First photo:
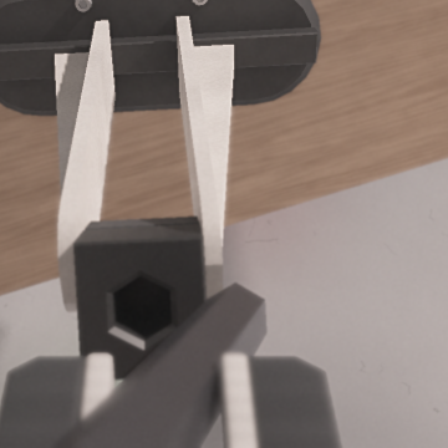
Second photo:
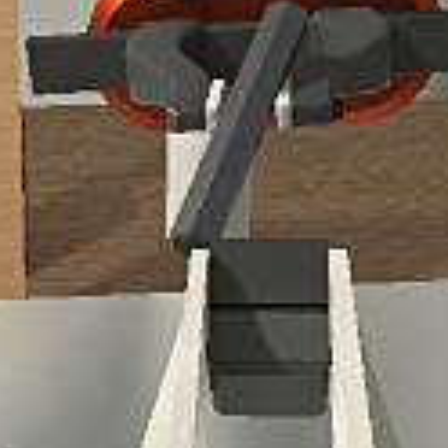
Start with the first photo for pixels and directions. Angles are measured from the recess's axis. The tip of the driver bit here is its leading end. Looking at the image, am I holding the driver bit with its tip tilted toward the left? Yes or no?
No

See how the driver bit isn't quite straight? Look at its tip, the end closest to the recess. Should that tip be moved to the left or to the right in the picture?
Left

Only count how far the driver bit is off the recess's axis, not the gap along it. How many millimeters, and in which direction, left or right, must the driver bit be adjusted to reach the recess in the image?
13.8 mm, left
